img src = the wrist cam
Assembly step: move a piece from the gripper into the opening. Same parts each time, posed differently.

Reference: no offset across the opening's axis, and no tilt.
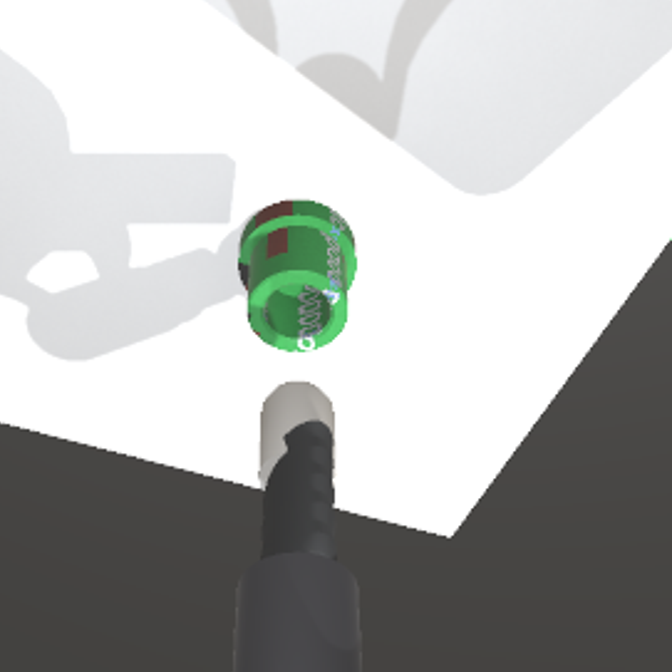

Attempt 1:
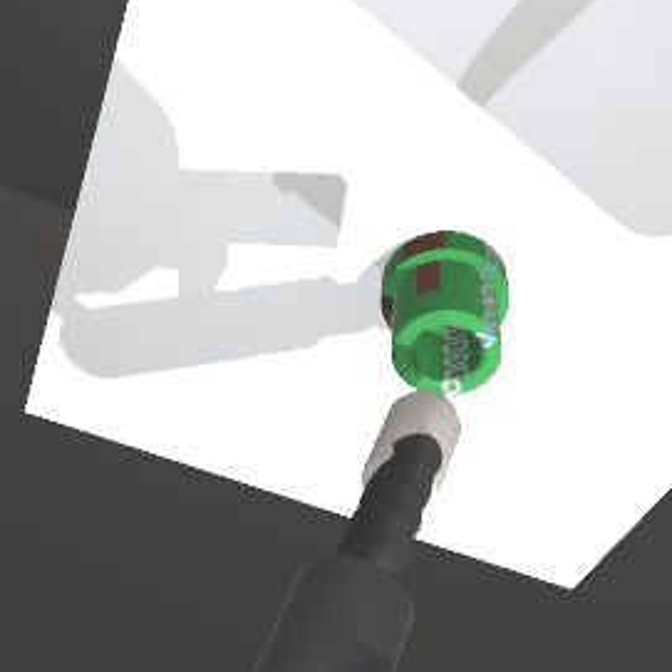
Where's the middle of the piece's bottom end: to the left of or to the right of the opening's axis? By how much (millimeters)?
3 mm left
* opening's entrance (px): (446, 356)
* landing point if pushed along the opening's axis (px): (428, 361)

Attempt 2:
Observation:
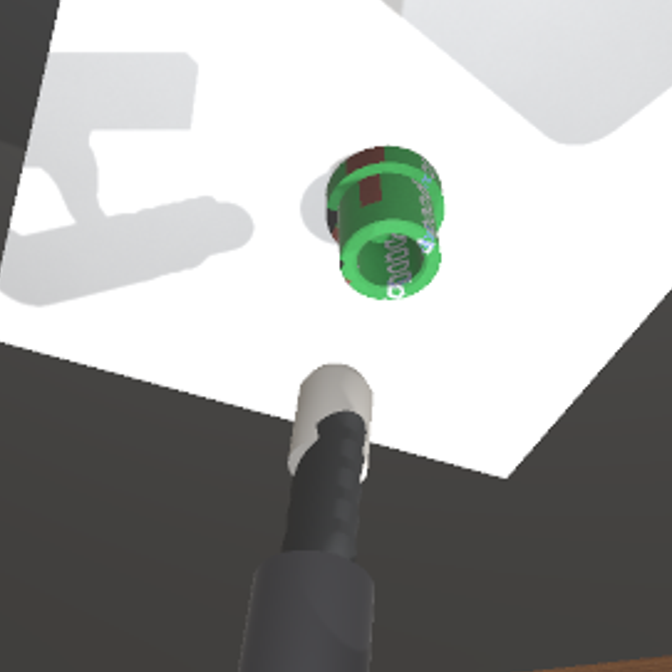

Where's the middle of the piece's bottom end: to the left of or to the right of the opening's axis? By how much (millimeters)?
10 mm left
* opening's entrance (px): (390, 263)
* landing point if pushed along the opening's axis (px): (332, 261)

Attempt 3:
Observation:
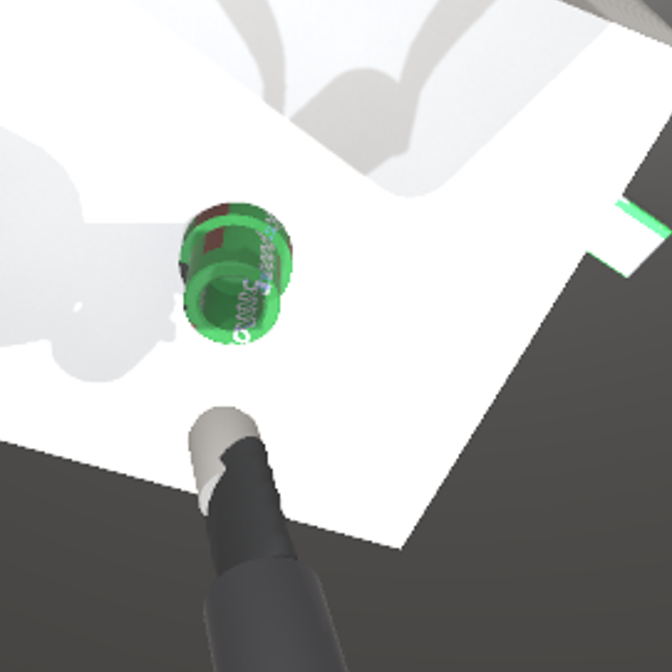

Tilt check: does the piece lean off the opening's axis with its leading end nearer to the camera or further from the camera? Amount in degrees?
2° further
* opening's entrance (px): (231, 305)
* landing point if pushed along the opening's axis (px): (231, 321)

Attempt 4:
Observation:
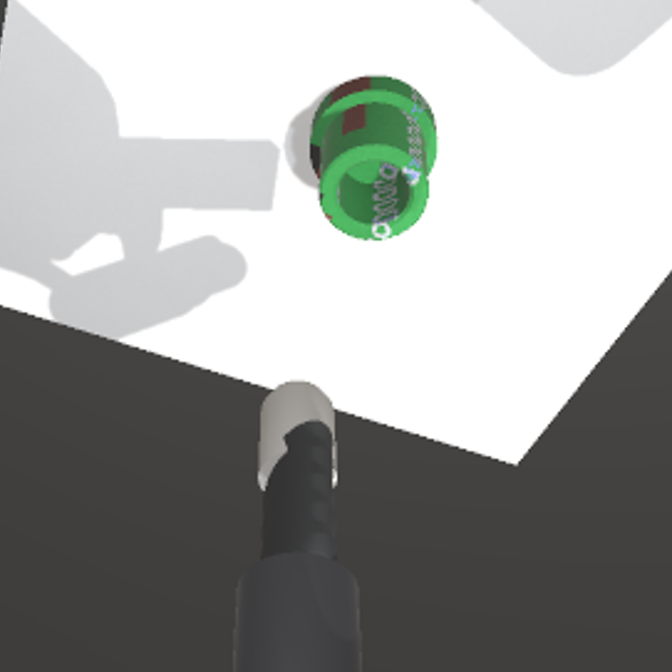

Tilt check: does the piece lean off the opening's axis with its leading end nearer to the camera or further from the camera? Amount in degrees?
2° further

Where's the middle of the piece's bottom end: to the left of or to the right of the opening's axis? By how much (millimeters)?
10 mm left
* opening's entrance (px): (373, 195)
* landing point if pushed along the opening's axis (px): (305, 297)

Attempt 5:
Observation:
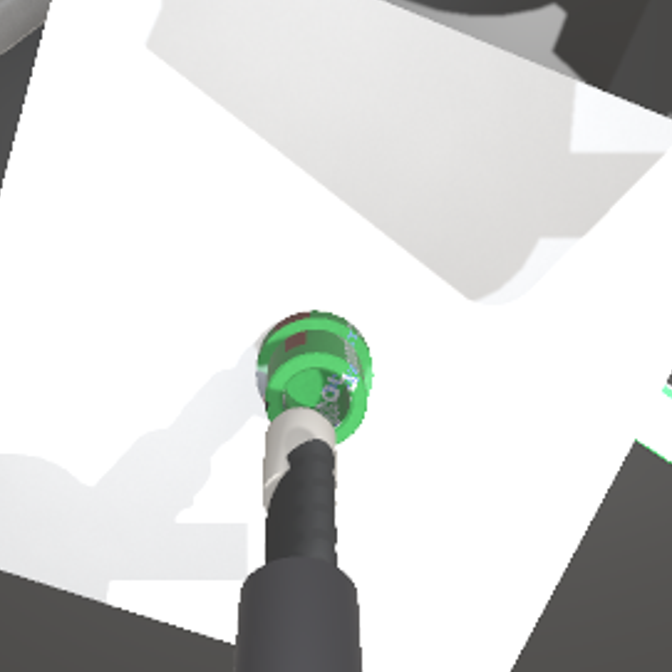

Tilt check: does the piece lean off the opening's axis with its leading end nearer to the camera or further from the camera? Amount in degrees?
15° nearer

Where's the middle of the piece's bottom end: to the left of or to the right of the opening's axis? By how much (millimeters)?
3 mm left
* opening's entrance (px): (316, 402)
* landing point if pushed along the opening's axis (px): (300, 401)

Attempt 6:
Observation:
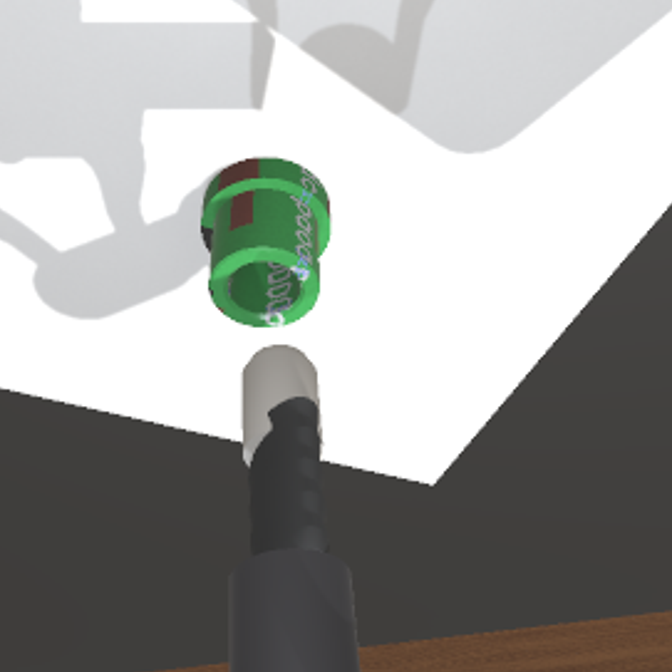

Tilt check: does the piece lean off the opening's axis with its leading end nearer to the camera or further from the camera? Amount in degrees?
0°

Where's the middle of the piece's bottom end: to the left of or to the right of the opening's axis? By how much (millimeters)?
2 mm right
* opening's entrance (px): (264, 291)
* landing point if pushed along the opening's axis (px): (279, 294)

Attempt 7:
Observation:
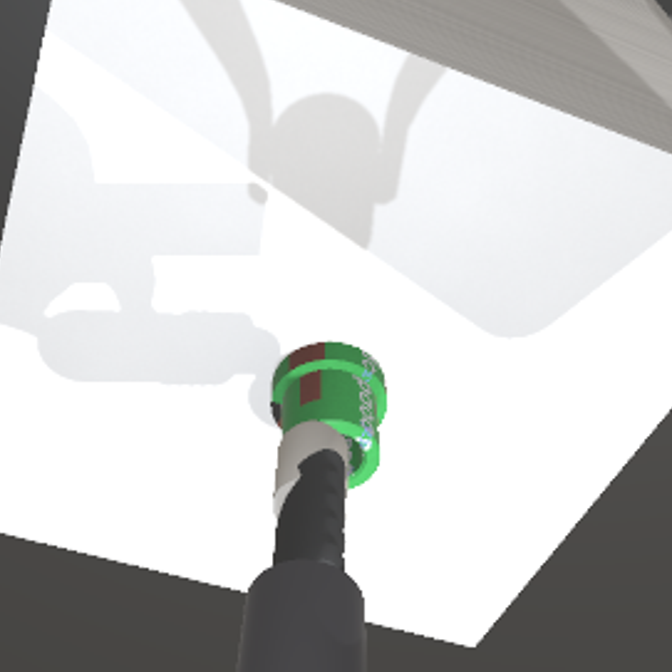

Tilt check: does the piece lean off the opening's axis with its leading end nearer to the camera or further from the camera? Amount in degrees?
8° further

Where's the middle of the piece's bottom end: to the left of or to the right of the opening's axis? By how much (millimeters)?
3 mm left
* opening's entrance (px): (330, 459)
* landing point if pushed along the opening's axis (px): (313, 405)
